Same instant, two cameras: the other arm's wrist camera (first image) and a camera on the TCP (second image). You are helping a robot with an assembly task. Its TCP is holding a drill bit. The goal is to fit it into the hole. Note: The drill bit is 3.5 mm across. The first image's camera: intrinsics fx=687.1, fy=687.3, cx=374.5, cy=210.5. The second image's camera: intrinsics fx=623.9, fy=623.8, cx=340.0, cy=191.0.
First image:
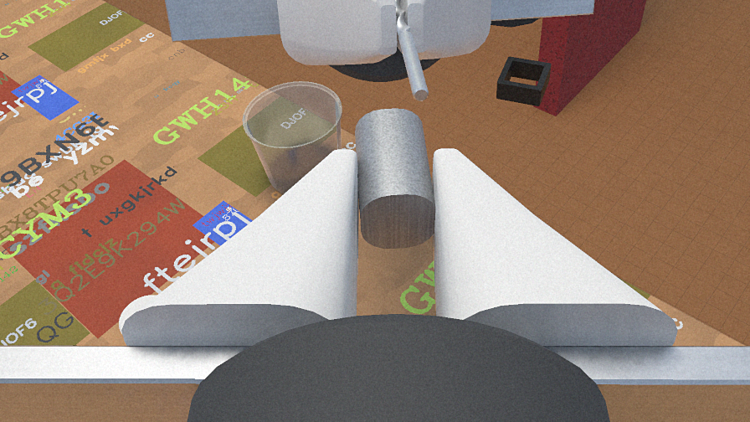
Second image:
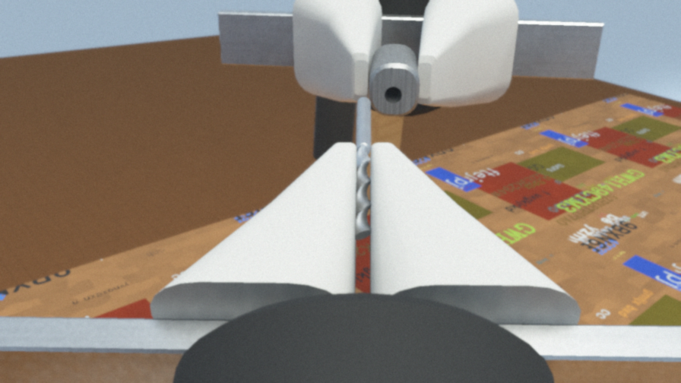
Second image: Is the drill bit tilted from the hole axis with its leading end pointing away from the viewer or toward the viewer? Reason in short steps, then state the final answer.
If it were straight, the drill bit would be seen about 18° from end-on
It's seen about 24° from end-on
Its rear end leans 24 - 18 = 6° away from the viewer, so its leading end points toward the viewer
Final answer: Toward

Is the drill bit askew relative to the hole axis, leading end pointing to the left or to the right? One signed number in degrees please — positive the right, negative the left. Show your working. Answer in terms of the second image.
Leading end at [363, 102]
50 mm back along its center line: [363, 210]
If it were straight, that would be at [353, 185]
The difference has a component of 10.7 px to the right
At about 5.3 px/mm, that's 10.7 / 5.3 = 2.0 mm
Its rear end leans asin(2.0 / 50) = 2° that way, so its leading end points to the left
Final answer: -2

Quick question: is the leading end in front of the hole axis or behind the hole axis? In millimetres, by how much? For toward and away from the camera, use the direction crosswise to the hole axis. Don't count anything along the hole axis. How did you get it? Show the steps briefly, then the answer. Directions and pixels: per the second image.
The second image: leading end at [363, 102], hole at [393, 95]
The first image: leading end at [421, 95], hole at [389, 137]
Let g be the gap along the axis, d the offset away from the second image's camera, and s the offset to the right in the second image
s ≈ -7.7 mm
In the second image it looks 1.8 mm out along the axis: 0.3 g + 0.95 d + 0.07 s = 1.8
In the first image it looks 8.4 mm out along the axis: 0.68 g - 0.74 d + 0.03 s = 8.4
Solving: g = 11.4 mm, d = -1.2 mm
Final answer: 1.2 mm in front

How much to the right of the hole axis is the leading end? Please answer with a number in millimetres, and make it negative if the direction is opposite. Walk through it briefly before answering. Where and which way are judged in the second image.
Leading end at [363, 102], hole at [393, 95]
Gap along the axis ≈ 11.6 mm
Pushed straight in, it lands at [365, 89]
Its miss has a component of 28.0 px to the left
Scale that way ≈ 3.64 px/mm
Offset = 28.0 / 3.64 = 7.7 mm
Final answer: -7.7
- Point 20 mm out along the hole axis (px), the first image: [383, 78]
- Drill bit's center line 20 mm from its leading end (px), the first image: [408, 49]
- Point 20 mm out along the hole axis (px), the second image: [393, 119]
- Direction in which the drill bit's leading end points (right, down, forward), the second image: [0.03, -0.53, 0.85]
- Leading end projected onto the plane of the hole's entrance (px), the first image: [426, 130]

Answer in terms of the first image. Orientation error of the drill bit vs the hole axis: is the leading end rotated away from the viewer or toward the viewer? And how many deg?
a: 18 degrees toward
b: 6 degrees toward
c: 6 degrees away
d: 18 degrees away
b

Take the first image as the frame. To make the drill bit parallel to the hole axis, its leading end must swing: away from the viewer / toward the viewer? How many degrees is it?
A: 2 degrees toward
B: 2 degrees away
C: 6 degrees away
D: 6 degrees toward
C

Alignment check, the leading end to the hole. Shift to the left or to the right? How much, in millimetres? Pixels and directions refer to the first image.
7.8 mm left

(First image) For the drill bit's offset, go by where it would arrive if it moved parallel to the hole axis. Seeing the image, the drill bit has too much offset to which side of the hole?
The right
